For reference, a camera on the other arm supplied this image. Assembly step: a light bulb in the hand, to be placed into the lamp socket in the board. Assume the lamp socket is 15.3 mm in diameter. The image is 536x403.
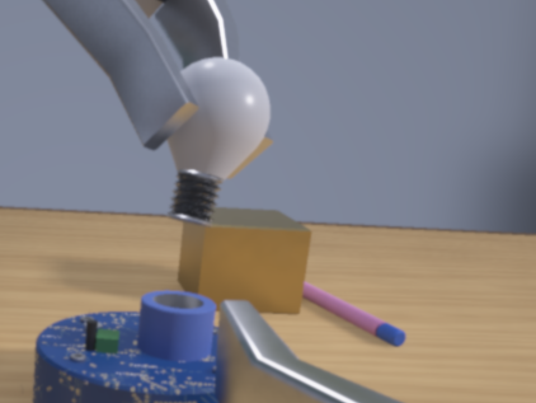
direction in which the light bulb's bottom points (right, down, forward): [-0.23, 0.97, 0.06]
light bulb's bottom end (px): (188, 222)
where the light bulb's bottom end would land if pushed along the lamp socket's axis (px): (180, 301)
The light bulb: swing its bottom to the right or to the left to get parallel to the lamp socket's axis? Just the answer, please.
right
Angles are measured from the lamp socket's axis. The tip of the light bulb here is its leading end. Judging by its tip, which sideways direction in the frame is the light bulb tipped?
Left
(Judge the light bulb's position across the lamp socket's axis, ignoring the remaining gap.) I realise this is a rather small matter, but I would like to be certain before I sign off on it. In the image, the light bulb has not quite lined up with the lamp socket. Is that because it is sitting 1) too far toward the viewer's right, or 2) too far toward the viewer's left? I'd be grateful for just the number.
1
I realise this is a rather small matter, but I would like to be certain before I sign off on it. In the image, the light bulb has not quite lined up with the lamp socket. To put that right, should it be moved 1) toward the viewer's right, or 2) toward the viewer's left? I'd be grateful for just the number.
2
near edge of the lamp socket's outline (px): (177, 308)
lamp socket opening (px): (178, 301)
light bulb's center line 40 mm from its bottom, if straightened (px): (203, 80)
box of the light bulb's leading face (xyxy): [166, 217, 211, 227]
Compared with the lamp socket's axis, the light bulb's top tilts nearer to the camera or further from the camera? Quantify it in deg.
further, 14 degrees
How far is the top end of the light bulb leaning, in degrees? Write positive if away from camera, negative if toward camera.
+14°
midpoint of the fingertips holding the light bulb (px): (210, 143)
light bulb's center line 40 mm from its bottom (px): (221, 86)
